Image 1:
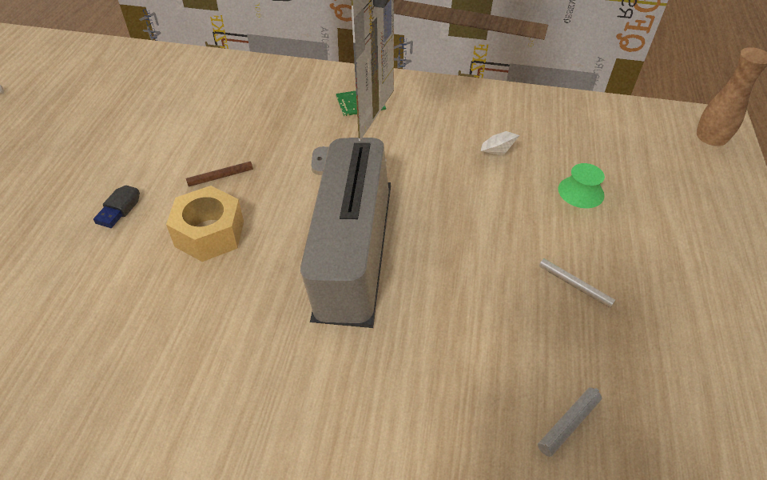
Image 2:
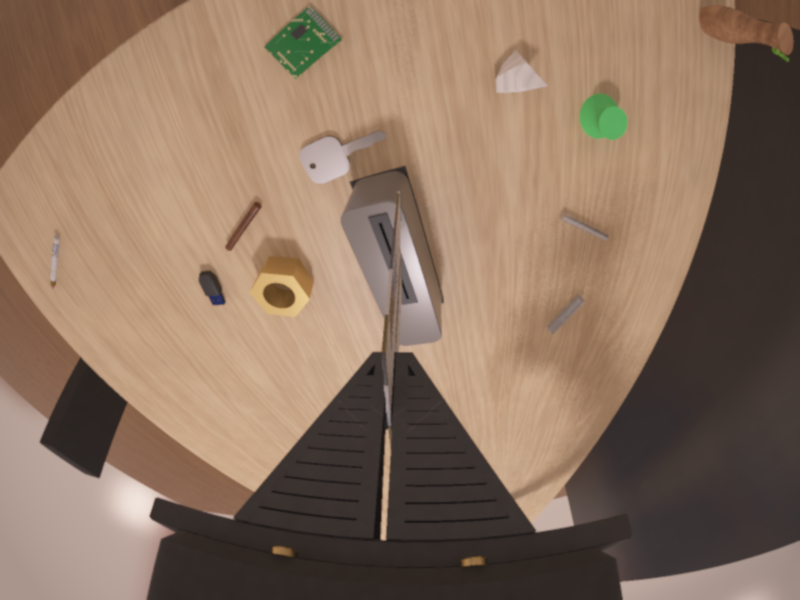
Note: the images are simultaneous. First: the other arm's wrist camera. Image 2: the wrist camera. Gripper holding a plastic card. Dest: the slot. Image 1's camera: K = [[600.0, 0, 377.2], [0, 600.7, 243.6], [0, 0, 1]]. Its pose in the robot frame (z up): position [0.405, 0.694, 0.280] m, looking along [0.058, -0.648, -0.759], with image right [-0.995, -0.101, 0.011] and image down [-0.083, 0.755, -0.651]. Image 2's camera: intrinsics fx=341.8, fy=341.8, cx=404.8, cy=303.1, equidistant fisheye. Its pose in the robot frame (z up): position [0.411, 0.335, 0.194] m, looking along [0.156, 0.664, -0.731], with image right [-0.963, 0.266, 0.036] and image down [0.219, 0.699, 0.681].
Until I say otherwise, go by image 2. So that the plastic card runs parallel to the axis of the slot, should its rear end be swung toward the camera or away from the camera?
Away
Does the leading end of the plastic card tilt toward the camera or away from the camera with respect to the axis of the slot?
Away
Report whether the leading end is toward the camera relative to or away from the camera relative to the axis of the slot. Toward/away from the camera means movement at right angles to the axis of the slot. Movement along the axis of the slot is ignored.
Toward
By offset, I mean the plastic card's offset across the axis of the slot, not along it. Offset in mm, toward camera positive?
28.9 mm
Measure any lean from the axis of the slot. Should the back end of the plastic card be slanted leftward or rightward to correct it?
It should be slanted leftward.
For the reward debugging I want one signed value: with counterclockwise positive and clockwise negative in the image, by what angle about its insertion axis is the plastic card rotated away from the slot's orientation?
-15°
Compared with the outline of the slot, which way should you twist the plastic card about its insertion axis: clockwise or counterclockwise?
Twist it counterclockwise.
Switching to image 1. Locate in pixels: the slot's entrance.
(355, 178)
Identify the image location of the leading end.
(377, 114)
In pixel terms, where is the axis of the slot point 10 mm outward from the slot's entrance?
(353, 165)
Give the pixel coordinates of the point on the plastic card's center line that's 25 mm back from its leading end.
(376, 75)
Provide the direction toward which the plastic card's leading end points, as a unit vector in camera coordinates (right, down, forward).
[0.02, 0.70, 0.71]
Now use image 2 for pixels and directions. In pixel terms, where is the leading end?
(399, 247)
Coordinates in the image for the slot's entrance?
(395, 264)
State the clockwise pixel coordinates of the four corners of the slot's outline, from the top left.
(378, 224), (381, 223), (409, 298), (406, 298)
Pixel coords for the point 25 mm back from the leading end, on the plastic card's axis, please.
(397, 281)
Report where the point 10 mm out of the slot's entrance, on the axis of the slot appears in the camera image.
(393, 275)
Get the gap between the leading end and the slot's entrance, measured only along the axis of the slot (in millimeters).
24.7
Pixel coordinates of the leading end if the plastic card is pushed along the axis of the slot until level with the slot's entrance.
(403, 219)
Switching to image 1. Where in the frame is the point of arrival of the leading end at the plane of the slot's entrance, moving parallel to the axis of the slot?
(380, 148)
